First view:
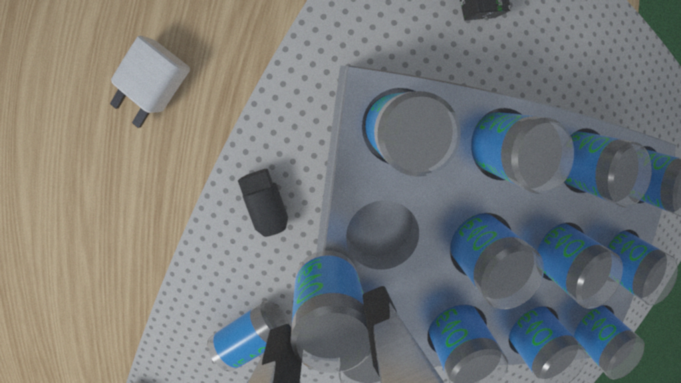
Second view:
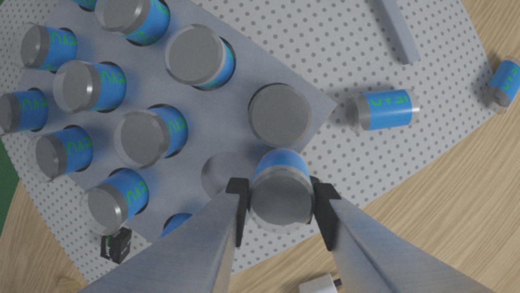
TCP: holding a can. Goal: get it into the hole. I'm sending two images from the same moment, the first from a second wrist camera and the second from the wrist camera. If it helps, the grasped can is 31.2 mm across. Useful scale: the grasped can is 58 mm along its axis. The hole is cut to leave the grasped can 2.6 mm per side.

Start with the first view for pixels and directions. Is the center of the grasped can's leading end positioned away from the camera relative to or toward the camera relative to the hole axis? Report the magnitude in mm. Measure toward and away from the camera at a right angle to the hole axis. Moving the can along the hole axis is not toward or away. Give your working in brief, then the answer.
The first view: leading end at (326, 277), hole at (383, 236)
The second view: leading end at (282, 171), hole at (227, 179)
Let g be the gap along the axis, d the offset away from the first view's camera, and s the offset to the right in the first view
s ≈ -30.7 mm
In the first view it looks 10.0 mm out along the axis: 0.37 g + 0.9 d + 0.21 s = 10.0
In the second view it looks -18.4 mm out along the axis: 0.32 g - 0.95 d + 0.07 s = -18.4
Solving: g = 1.6 mm, d = 17.6 mm
=> Away, 17.6 mm

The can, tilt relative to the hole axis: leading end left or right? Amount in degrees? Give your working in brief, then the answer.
Leading end at (326, 277)
50 mm back along its center line: (332, 332)
If it were straight, that would be at (324, 335)
The difference has a component of 7.9 px right
At about 2.6 px/mm, that's 7.9 / 2.6 = 3.0 mm
Its rear end leans asin(3.0 / 50) = 3° that way, so its leading end points left
=> Left, 3°

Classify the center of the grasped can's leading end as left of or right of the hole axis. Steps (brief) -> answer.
Leading end at (326, 277), hole at (383, 236)
Gap along the axis ≈ 1.0 mm
Pushed straight in, it lands at (326, 276)
Its miss has a component of 61.9 px left
Scale that way ≈ 2.02 px/mm
Offset = 61.9 / 2.02 = 30.6 mm
=> Left
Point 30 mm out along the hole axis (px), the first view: (392, 261)
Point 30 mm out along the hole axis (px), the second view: (221, 194)
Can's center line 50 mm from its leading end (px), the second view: (281, 198)
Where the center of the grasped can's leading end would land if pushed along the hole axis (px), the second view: (281, 170)

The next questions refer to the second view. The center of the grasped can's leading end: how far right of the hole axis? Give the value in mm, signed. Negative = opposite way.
33.8

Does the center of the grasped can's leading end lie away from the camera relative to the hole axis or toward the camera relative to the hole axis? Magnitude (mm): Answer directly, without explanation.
Toward, 10.5 mm
